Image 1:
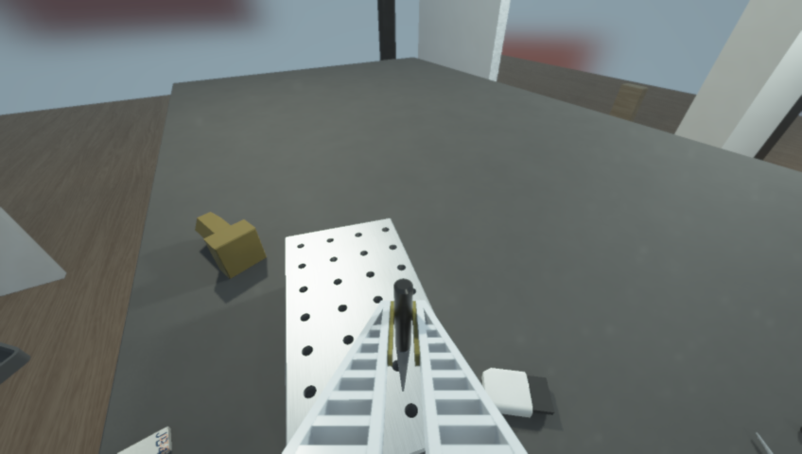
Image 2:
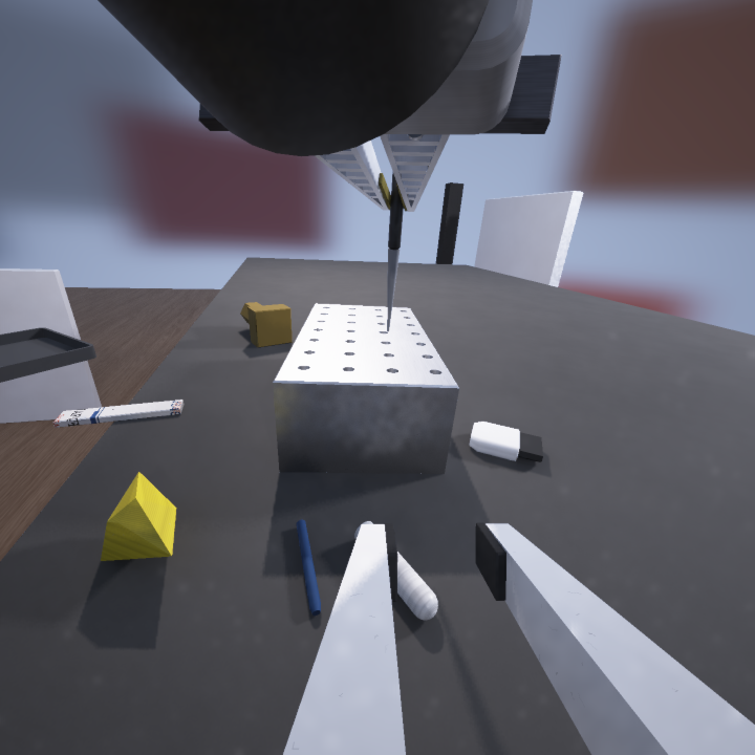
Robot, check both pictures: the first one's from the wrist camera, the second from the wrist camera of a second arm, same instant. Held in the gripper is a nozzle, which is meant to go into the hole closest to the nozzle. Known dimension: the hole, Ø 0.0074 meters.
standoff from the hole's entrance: 23.2 mm
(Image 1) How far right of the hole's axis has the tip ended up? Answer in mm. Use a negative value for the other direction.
-4.3
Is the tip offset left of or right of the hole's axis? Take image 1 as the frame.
left
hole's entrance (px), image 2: (392, 370)
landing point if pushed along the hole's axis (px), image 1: (403, 410)
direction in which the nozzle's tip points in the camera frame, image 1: [0.00, 0.76, 0.65]
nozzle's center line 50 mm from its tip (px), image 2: (394, 235)
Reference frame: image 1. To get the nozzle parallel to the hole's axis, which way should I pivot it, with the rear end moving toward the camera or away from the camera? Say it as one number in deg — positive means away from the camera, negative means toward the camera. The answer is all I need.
2.5
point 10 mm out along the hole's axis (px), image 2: (393, 354)
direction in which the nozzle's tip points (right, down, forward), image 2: [-0.05, 0.89, 0.45]
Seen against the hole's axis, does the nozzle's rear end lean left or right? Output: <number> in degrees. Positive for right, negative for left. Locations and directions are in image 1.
0.4
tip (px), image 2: (388, 331)
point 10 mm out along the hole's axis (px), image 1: (411, 402)
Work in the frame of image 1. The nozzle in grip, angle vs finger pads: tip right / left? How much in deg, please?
left, 0.3 deg
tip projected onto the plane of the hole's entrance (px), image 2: (385, 369)
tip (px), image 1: (403, 390)
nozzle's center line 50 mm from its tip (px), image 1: (403, 336)
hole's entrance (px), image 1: (411, 410)
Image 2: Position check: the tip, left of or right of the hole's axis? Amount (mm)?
left, 4.2 mm
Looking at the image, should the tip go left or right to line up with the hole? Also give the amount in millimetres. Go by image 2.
right, 4.2 mm
